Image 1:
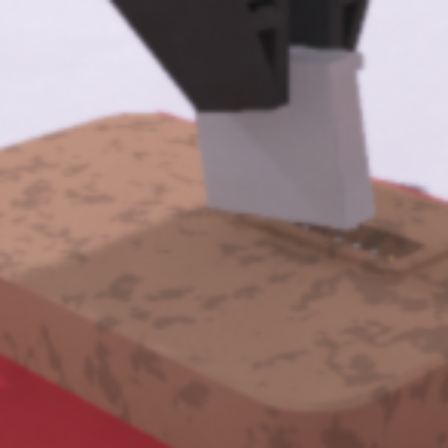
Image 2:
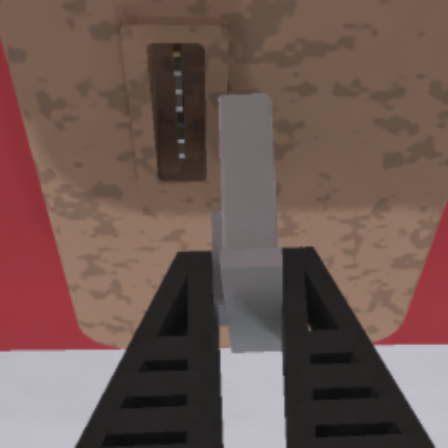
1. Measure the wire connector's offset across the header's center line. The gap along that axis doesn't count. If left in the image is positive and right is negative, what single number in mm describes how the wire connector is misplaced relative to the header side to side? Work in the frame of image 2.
-7.9 mm
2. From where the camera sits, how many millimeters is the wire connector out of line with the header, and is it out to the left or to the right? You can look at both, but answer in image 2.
7.9 mm, to the right
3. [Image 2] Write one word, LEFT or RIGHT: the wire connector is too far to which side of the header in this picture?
RIGHT
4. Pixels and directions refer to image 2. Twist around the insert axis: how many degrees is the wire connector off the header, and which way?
3.3°, counterclockwise
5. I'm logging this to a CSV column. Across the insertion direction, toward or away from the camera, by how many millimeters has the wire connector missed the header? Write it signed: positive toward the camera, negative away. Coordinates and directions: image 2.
-0.9
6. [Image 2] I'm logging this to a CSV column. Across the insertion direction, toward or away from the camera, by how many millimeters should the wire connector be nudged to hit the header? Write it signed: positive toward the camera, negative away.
0.9
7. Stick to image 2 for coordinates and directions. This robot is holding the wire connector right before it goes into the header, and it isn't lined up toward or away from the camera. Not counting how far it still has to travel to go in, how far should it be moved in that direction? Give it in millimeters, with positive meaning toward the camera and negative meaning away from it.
+0.9 mm
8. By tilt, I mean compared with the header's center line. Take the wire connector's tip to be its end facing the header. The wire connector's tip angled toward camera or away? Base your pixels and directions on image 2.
toward
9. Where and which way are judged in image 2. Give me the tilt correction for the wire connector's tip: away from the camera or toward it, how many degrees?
Away from the camera, 7.3°
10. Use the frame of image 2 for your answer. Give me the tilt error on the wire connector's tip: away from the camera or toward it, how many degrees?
Toward the camera, 7.3°
